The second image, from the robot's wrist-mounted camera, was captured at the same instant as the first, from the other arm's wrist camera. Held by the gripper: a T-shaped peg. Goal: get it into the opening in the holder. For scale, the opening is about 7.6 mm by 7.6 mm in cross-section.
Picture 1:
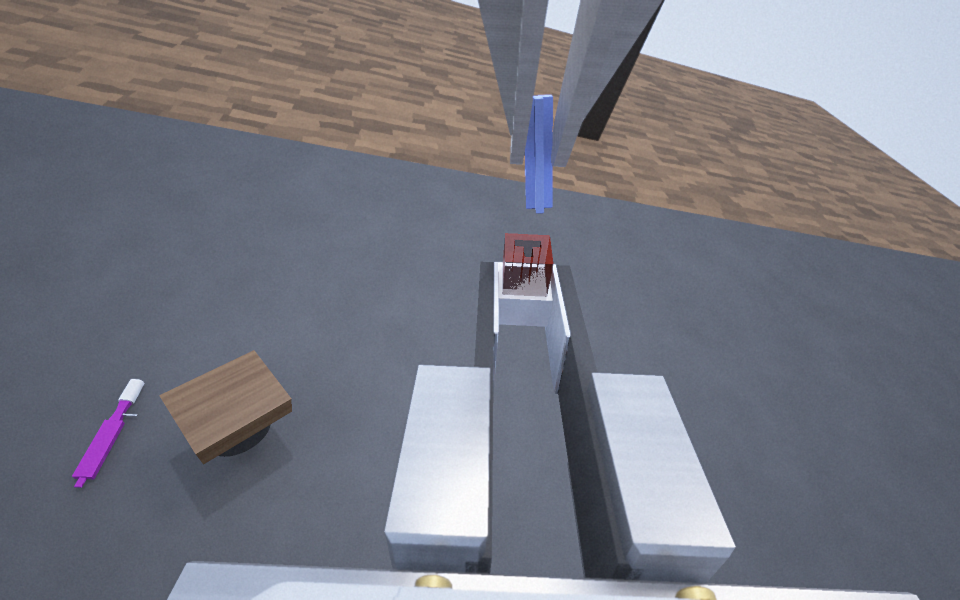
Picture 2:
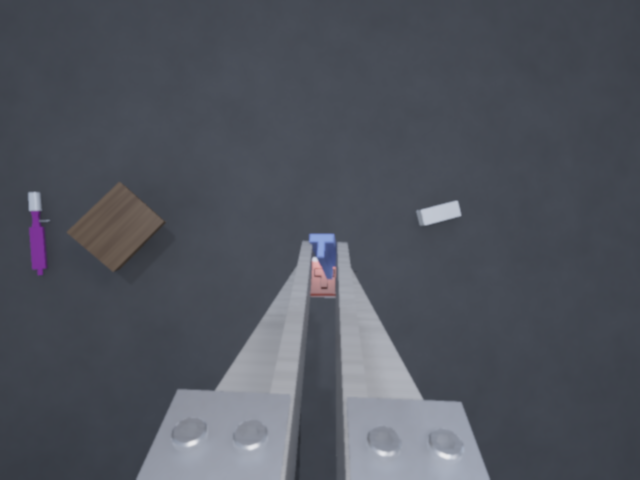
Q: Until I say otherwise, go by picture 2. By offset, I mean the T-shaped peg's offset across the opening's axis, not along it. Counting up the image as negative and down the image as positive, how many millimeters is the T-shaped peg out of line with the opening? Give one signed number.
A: -3.9 mm

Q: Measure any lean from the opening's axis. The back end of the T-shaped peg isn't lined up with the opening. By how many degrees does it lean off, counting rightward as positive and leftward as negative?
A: -6°

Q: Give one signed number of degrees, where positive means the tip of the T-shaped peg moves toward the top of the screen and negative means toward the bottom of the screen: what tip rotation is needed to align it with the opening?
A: 16

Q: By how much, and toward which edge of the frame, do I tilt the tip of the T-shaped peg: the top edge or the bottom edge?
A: 16° toward the top edge

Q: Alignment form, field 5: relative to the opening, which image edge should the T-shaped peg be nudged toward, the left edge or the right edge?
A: Left edge

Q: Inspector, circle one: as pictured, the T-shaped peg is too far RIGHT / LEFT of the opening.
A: Right

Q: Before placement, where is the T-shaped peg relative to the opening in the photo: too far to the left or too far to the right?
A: It's too far to the right.
